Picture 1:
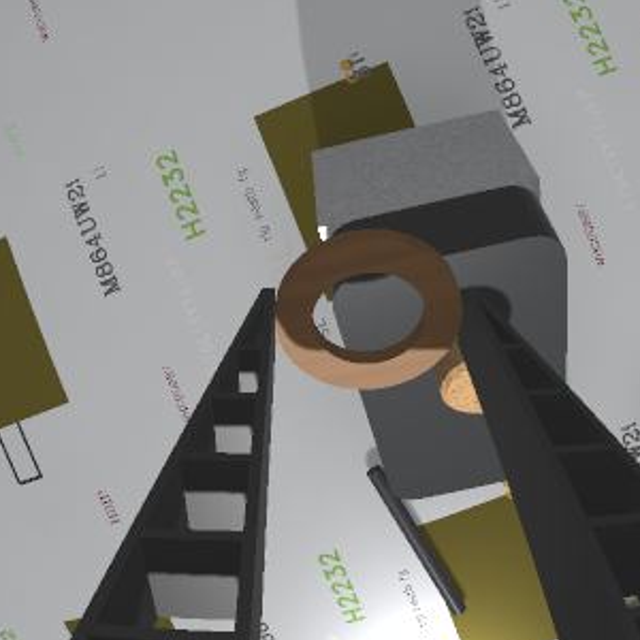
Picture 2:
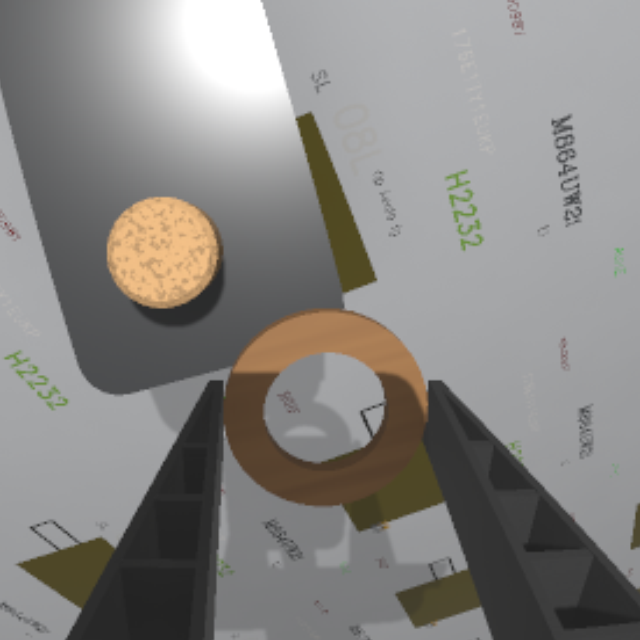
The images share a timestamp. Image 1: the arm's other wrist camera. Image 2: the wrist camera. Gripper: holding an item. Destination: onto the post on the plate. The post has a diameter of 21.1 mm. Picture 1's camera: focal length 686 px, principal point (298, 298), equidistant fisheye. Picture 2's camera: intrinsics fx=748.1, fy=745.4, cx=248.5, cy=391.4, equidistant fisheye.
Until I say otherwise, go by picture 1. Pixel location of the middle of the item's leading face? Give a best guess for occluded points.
(368, 308)
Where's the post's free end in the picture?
(484, 389)
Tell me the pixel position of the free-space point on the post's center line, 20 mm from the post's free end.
(502, 455)
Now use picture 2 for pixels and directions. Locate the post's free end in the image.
(160, 252)
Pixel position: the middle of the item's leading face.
(324, 406)
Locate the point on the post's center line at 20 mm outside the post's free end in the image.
(142, 255)
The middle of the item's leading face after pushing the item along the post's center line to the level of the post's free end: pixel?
(323, 404)
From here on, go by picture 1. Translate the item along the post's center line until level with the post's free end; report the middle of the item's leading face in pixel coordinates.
(367, 302)
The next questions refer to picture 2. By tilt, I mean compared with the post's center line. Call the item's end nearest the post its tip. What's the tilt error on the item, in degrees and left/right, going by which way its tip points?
2° left
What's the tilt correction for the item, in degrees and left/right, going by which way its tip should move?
2° right
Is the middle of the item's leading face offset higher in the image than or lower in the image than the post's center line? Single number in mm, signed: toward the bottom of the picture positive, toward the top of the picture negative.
28.7
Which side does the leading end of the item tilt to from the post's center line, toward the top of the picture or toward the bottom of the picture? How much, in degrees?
up, 5°
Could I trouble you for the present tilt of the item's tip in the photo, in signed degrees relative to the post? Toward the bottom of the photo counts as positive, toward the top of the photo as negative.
-5°
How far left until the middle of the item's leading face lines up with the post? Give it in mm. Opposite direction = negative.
30.7
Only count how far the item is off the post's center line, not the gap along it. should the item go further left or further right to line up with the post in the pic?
further left
